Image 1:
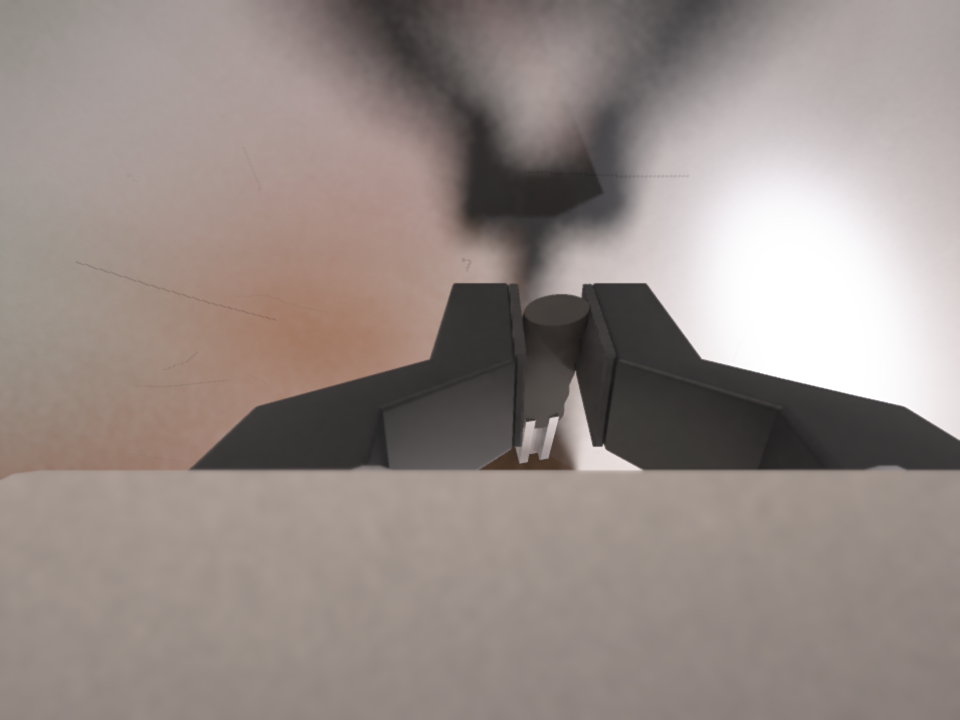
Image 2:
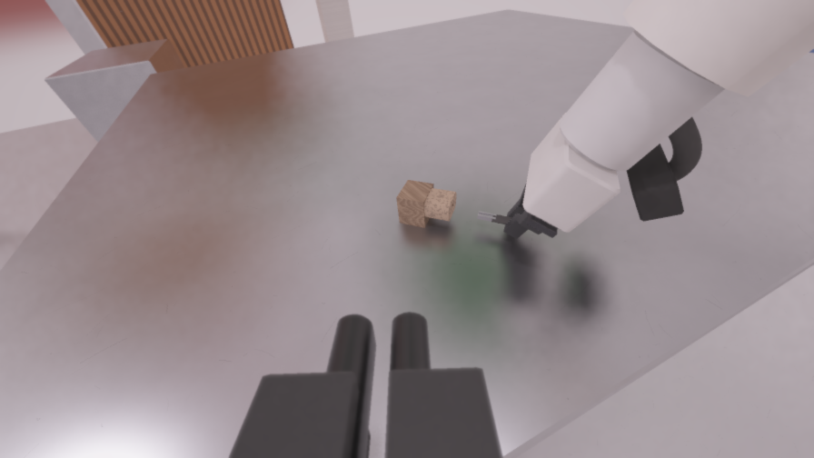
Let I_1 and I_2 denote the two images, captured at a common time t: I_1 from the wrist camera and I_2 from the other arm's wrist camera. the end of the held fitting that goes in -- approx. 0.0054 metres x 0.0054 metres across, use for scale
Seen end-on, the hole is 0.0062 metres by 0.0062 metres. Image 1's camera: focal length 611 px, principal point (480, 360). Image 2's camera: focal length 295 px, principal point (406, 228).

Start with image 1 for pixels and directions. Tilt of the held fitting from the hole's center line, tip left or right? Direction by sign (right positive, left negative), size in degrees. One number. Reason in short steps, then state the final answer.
Tip at (530, 448)
30 mm back along its center line: (547, 359)
If it were straight, that would be at (544, 363)
The difference has a component of 1.8 px right
At about 6.93 px/mm, that's 1.8 / 6.93 = 0.3 mm
Its back end leans asin(0.3 / 30) = 1° that way, so its tip points left
=> -1
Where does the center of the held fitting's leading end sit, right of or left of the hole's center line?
Left
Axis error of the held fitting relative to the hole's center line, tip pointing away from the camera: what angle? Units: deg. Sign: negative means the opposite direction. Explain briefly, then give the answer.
Tip at (530, 448)
30 mm back along its center line: (547, 359)
If it were straight, that would be at (544, 363)
The difference has a component of 4.2 px farther from the camera
At about 5.82 px/mm, that's 4.2 / 5.82 = 0.7 mm
Its back end leans asin(0.7 / 30) = 1° that way, so its tip points closer to the camera
=> -1
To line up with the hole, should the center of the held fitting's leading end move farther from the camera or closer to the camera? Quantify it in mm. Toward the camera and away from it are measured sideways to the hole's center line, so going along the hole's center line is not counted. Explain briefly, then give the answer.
Image 1: tip at (530, 448), hole at (525, 526)
Image 2: tip at (478, 214), hole at (452, 204)
Let g be the gap along the axis, d the offset away from image 1's camera, and s the offset to the right in image 1
s ≈ -1.9 mm
In image 1 it looks 13.9 mm out along the axis: 0.3 g + 0.95 d + 0.02 s = 13.9
In image 2 it looks 25.3 mm out along the axis: 0.98 g + 0.08 d - 0.16 s = 25.3
Solving: g = 25.0 mm, d = 6.8 mm
=> 6.8 mm closer
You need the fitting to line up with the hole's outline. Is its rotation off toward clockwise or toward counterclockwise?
It's off toward counterclockwise.
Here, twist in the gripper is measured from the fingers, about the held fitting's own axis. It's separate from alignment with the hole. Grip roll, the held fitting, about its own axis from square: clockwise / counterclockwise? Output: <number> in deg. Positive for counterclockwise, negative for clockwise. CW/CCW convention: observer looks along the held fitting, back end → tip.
11
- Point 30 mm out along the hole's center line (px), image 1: (536, 473)
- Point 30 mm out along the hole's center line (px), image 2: (484, 210)
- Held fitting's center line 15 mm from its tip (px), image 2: (494, 218)
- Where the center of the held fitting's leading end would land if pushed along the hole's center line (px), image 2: (452, 210)
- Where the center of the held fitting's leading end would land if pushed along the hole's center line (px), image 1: (522, 494)
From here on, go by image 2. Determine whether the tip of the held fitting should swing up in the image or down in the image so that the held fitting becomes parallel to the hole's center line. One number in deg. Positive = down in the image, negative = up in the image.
1
